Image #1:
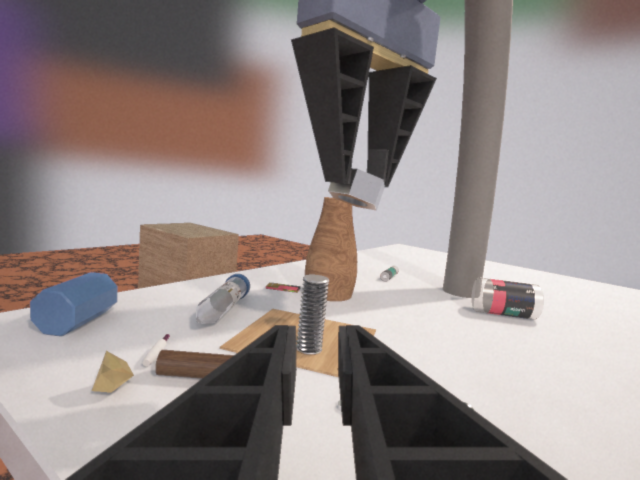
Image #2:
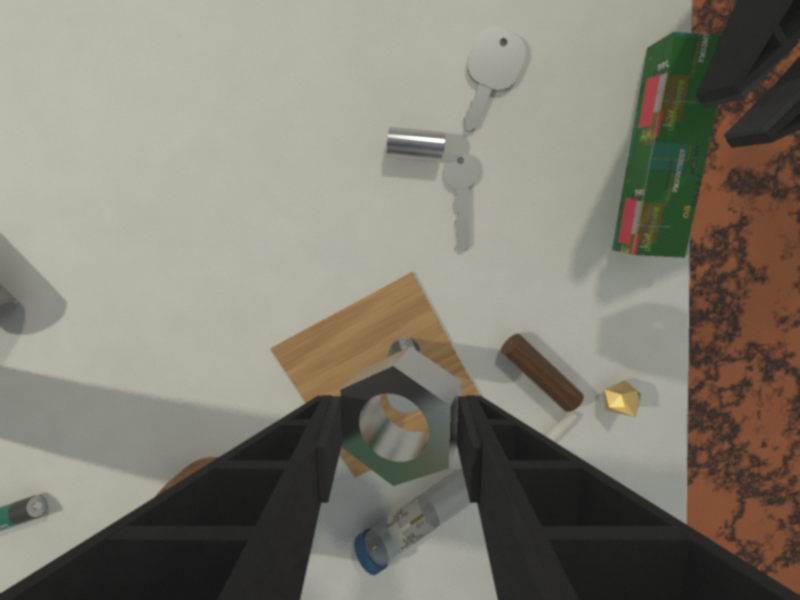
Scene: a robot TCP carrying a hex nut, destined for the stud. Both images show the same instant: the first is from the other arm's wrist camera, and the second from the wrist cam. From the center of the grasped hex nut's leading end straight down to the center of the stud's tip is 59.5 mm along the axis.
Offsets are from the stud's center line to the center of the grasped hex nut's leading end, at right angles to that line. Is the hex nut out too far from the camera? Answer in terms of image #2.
No

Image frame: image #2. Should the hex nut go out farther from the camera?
Yes

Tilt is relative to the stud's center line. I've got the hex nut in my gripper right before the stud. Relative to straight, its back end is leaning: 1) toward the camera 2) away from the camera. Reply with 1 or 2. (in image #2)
1

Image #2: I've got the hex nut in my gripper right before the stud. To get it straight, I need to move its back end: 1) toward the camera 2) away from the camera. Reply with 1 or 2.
2

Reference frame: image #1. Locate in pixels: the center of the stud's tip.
[316, 277]

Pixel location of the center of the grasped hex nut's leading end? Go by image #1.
[352, 201]

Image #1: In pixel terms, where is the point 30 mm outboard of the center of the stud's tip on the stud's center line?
[320, 237]

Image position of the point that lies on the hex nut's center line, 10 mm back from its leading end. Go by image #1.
[357, 187]

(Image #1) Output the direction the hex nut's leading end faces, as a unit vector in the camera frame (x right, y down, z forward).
[-0.33, 0.94, -0.06]

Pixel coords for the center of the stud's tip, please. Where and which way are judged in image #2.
[406, 395]

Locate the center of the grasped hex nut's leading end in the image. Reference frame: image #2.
[410, 401]

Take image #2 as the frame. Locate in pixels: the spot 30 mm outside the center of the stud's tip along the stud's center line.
[407, 429]

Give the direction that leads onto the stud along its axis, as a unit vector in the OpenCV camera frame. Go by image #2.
[0.00, -0.24, 0.97]

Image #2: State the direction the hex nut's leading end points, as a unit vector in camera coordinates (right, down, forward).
[0.31, -0.21, 0.93]

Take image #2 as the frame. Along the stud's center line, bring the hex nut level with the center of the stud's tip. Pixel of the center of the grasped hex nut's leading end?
[407, 339]

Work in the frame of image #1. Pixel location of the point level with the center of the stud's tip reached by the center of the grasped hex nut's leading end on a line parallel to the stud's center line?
[343, 287]

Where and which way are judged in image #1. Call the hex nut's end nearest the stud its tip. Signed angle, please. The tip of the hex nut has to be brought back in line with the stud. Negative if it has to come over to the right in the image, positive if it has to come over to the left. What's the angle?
-13°

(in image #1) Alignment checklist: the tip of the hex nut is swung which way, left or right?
left

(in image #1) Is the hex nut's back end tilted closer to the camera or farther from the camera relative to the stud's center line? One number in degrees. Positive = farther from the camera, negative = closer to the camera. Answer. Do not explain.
+13

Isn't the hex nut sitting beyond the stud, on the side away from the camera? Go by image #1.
No
